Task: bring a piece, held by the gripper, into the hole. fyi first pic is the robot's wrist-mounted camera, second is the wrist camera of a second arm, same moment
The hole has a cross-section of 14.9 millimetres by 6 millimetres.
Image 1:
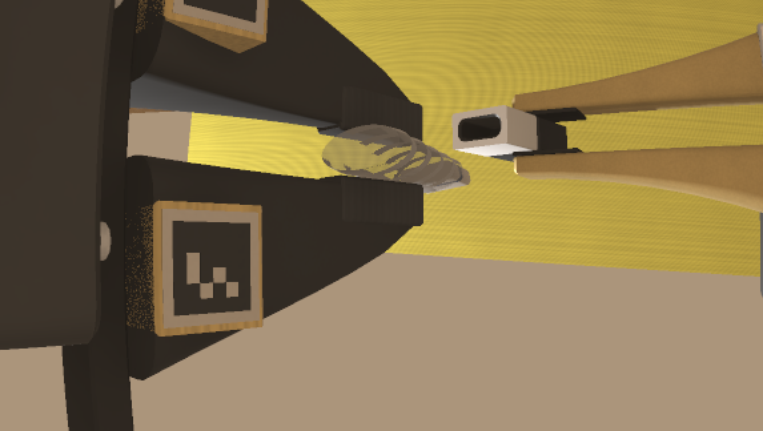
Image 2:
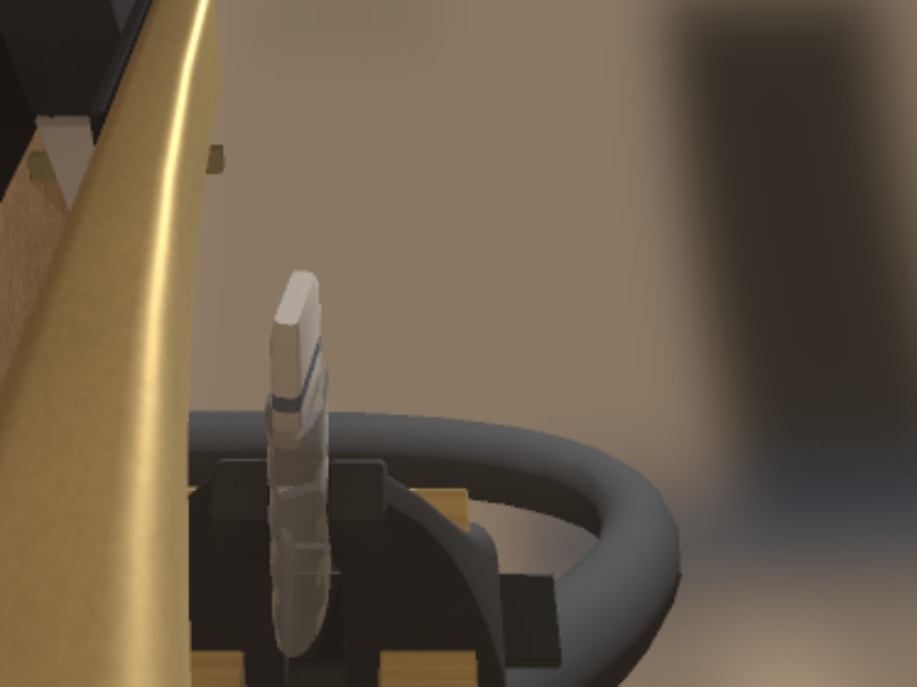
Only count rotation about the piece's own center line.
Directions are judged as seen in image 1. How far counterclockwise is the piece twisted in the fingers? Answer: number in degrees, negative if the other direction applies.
9.5
